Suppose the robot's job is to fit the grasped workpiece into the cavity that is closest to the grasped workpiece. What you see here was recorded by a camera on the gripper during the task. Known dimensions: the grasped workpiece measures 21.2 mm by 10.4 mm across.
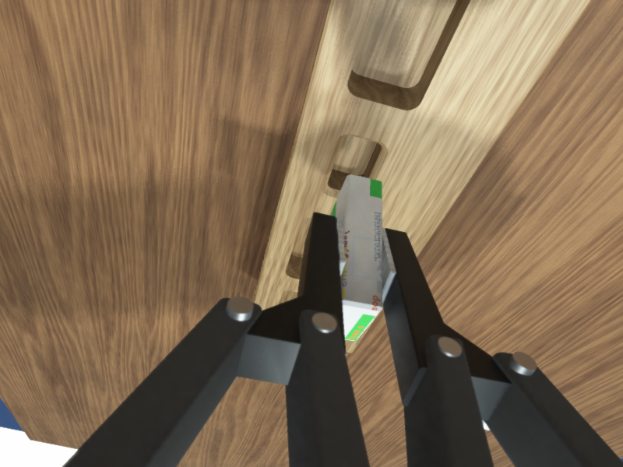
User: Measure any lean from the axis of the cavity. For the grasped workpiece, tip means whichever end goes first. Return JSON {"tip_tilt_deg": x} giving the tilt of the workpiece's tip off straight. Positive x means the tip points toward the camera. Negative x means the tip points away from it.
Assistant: {"tip_tilt_deg": 6.4}

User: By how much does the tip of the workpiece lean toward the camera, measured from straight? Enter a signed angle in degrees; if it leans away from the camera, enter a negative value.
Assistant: 6.4°

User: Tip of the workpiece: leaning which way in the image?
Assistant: Left

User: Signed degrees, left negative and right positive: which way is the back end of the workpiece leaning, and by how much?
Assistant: +2.1°

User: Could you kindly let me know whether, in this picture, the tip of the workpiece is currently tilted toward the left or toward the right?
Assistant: The tip is tilted toward the left.

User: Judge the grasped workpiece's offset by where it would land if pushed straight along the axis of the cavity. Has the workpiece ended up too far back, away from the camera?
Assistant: No

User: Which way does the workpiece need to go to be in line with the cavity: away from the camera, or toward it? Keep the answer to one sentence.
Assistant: It needs to go away from the camera.

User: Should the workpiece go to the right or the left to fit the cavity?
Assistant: It should go to the left.
